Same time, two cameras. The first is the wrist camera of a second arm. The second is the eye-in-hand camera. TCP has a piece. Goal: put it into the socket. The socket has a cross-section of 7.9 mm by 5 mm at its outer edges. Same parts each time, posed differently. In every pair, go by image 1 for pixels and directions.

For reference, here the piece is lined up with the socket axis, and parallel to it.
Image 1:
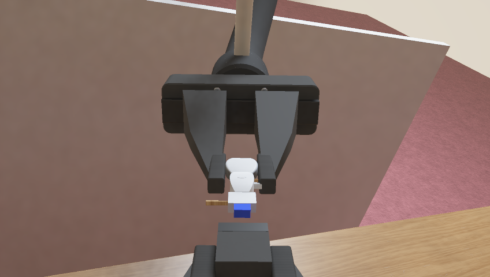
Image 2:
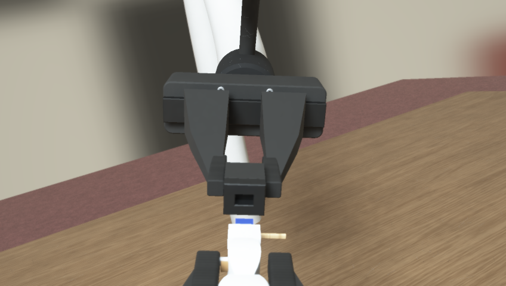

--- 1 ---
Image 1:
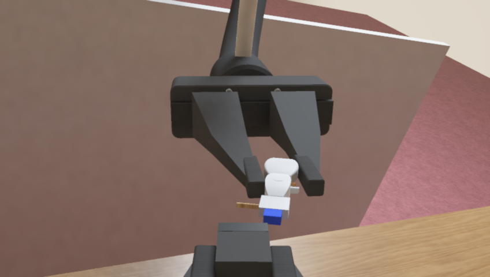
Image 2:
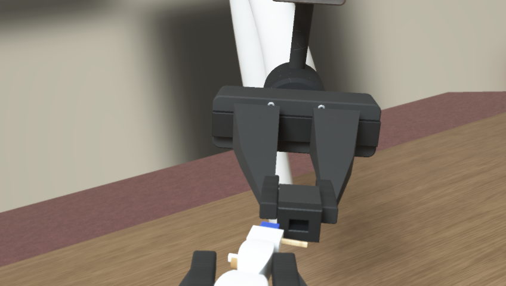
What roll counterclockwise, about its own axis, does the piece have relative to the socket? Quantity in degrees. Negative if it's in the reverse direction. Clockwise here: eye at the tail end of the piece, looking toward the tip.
0
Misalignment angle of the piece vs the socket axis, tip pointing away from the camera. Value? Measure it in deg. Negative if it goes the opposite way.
1
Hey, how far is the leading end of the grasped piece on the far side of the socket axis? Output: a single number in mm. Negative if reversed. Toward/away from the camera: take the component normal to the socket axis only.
-2
